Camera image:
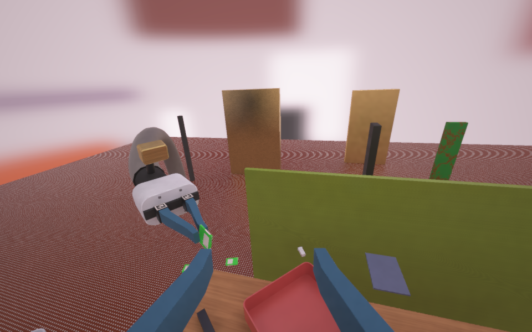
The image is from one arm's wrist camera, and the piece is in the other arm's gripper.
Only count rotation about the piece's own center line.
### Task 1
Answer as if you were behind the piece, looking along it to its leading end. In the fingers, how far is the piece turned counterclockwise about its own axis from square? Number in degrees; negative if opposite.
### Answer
15.9
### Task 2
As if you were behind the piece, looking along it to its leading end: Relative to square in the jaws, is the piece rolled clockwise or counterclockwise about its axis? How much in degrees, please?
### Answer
counterclockwise, 15.9°
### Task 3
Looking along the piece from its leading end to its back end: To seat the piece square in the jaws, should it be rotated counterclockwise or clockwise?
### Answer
counterclockwise
